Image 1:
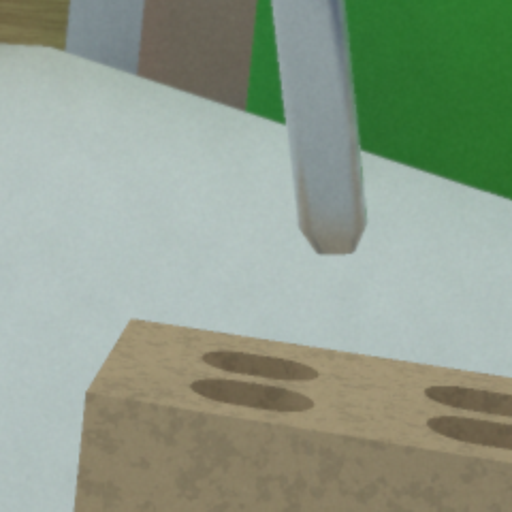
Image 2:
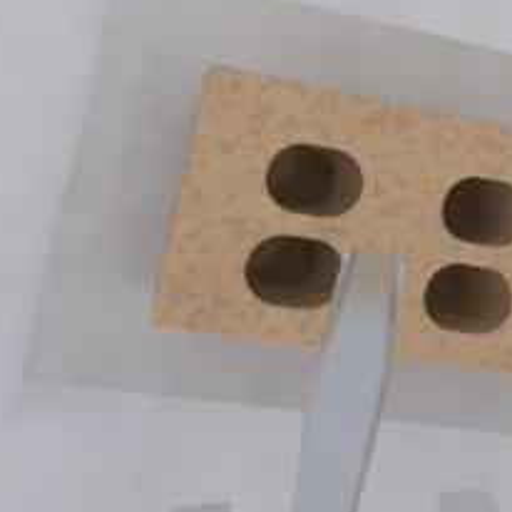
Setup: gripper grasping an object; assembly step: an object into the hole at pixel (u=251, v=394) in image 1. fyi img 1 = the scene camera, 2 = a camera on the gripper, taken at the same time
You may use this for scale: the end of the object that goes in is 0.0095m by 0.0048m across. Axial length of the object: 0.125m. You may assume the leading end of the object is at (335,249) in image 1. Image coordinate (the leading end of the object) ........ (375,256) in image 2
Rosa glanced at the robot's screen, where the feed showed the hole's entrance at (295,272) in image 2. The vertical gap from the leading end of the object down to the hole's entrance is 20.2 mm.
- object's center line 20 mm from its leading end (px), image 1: (321,118)
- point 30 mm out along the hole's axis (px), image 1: (274,177)
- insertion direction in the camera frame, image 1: [-0.10, 0.99, 0.02]
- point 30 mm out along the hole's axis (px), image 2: (318,294)
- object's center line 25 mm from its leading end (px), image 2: (361,324)
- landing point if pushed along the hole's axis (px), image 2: (354,245)
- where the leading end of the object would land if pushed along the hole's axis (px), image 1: (320,393)
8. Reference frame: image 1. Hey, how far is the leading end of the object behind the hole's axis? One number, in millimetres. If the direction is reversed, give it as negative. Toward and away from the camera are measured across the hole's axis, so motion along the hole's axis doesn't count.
6
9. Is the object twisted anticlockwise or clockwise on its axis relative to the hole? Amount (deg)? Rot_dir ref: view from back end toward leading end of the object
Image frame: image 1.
anticlockwise, 1 degree
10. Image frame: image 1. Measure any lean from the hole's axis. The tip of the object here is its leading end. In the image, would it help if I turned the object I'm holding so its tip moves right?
No
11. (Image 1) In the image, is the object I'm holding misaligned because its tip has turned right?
Yes
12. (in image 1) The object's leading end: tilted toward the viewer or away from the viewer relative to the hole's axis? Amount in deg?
away, 18 degrees
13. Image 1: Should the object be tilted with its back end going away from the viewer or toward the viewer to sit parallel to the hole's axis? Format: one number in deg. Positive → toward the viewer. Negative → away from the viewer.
-18
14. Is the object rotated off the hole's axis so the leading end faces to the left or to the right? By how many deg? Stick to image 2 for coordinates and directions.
right, 14 degrees
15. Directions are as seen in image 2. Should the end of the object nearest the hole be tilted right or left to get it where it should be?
left
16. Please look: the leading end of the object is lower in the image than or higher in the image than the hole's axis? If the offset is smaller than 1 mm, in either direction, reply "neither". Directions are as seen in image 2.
higher
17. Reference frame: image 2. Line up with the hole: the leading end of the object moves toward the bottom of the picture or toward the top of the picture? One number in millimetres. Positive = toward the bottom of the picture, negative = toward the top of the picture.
4
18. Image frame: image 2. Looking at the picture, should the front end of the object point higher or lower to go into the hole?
lower
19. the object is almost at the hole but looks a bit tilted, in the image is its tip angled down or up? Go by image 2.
its tip is angled up.
